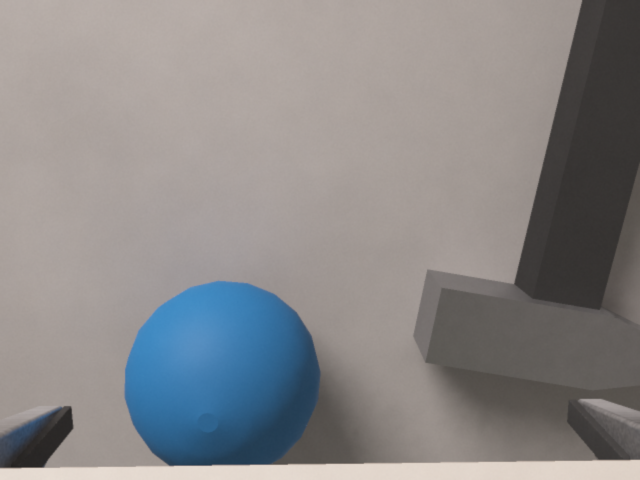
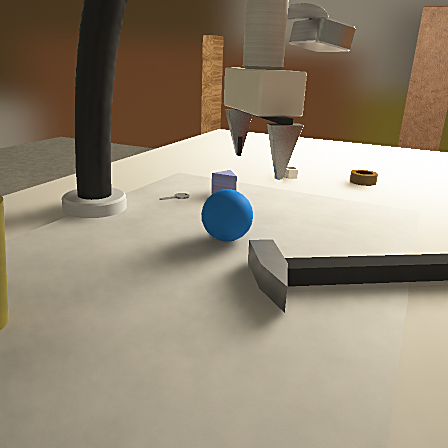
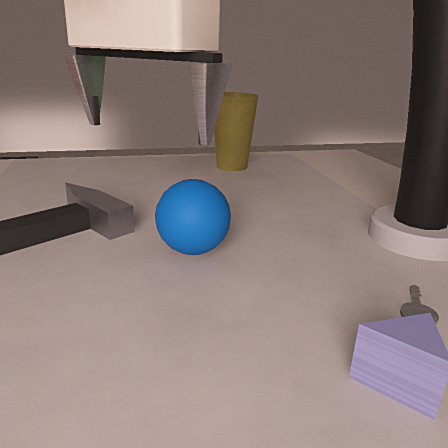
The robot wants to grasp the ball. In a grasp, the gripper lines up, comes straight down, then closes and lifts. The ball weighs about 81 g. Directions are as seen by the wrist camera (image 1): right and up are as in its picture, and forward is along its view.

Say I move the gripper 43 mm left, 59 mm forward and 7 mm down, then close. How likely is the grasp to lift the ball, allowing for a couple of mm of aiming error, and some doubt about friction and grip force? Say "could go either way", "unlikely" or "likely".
could go either way

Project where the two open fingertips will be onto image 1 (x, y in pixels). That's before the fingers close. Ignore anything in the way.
(11, 385) and (353, 381)

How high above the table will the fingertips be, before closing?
44 mm
